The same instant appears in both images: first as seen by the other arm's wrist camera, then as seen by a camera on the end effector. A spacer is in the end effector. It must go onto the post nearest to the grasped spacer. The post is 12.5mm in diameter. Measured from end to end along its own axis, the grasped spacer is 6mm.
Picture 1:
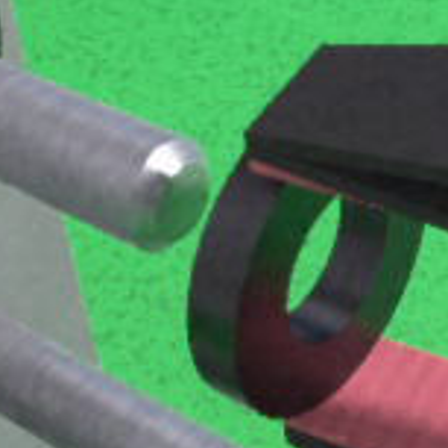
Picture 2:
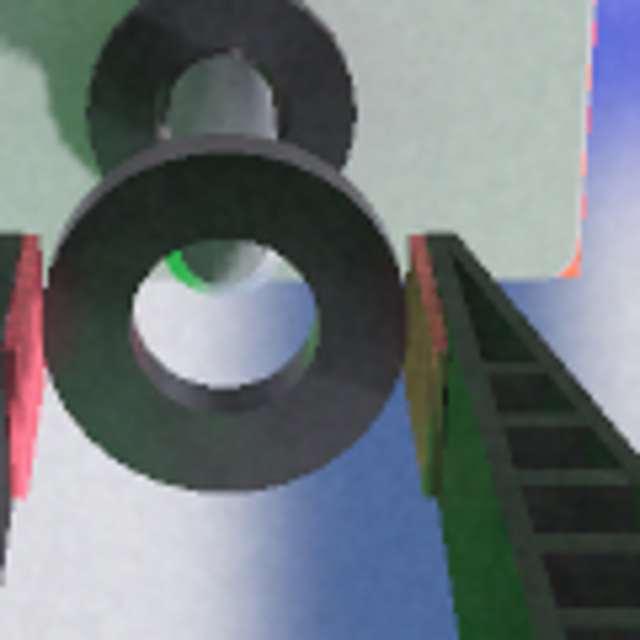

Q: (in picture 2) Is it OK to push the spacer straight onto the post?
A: Yes. It's lined up and straight, so push it straight on.
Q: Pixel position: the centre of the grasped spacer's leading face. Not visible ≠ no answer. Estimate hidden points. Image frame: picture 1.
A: (291, 244)
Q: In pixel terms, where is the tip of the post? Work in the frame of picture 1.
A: (183, 203)
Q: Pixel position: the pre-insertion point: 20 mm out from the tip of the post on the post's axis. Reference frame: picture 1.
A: (343, 274)
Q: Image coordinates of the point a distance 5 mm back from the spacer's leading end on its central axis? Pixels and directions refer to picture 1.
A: (332, 262)
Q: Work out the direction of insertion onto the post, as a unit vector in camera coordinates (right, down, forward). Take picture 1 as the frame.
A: [-0.78, -0.31, 0.54]
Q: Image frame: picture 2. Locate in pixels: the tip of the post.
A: (223, 244)
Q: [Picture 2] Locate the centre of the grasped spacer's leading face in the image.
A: (224, 303)
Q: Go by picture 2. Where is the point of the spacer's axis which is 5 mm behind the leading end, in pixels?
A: (224, 324)
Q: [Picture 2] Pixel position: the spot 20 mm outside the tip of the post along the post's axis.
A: (224, 323)
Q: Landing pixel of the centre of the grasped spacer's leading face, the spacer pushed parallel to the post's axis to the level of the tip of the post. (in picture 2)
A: (223, 252)
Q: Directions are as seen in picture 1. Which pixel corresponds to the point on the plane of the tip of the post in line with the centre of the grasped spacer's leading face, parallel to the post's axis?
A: (188, 198)
